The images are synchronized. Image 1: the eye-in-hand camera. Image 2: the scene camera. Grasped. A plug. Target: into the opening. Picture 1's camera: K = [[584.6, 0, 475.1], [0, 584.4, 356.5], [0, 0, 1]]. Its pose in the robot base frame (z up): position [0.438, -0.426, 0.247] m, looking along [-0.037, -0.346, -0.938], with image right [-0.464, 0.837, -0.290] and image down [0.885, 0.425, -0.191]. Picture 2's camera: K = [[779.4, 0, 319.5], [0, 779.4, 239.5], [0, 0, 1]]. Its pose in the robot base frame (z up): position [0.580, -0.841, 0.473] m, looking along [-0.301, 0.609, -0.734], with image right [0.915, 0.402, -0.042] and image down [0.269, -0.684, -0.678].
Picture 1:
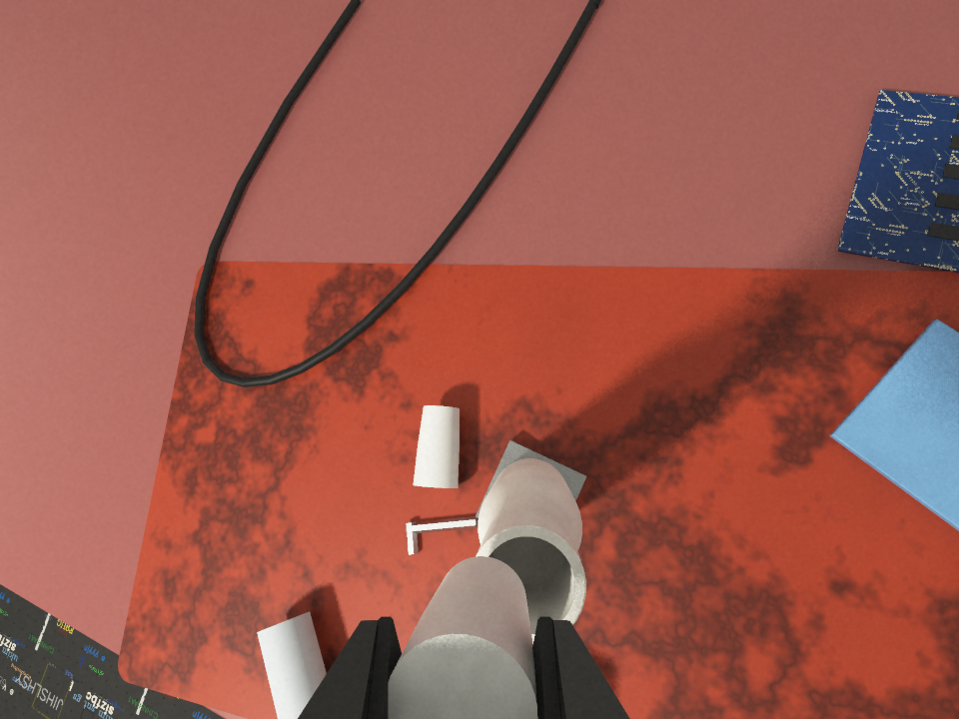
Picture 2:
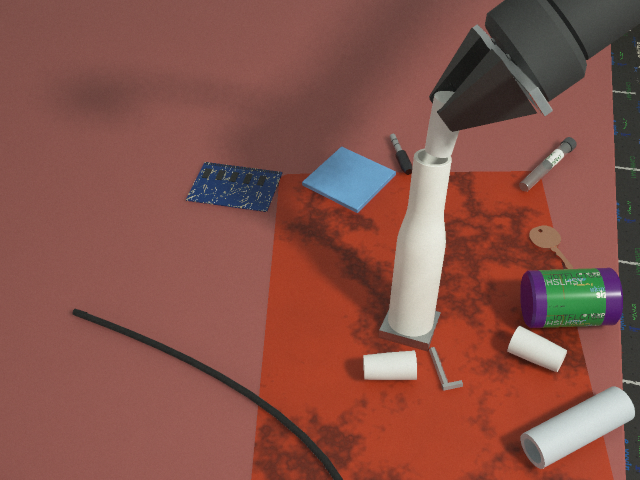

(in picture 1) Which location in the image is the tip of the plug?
[482, 600]
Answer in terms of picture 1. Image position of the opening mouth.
[527, 584]
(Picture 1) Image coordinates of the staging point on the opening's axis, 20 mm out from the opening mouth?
[526, 614]
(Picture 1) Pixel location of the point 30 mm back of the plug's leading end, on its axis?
[466, 677]
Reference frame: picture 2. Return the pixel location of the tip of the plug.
[438, 151]
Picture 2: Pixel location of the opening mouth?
[432, 157]
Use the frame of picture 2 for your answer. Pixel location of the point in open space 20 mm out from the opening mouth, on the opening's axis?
[436, 131]
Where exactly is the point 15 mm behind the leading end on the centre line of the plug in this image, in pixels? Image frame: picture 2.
[443, 131]
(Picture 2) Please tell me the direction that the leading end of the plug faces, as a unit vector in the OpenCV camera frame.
[-0.13, 0.81, 0.57]
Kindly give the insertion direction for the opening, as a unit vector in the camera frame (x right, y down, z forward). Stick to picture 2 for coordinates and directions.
[-0.03, 0.81, 0.58]
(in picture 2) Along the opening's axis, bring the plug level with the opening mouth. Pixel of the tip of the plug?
[436, 163]
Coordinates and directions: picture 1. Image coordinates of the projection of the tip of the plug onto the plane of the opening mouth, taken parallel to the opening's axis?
[486, 587]
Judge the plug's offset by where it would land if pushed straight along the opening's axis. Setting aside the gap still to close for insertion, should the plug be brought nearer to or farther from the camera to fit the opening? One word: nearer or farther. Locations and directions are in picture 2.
farther
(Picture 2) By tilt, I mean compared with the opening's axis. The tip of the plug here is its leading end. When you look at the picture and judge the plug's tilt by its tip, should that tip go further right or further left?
The tip should go further right.
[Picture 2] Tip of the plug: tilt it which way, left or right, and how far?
5° to the right
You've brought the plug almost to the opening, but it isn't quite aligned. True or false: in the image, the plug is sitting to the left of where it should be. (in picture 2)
False
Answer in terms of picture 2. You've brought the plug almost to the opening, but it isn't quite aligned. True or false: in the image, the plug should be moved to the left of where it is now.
True
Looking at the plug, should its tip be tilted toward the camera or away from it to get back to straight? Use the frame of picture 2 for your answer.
away
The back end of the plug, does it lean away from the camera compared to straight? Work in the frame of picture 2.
Yes
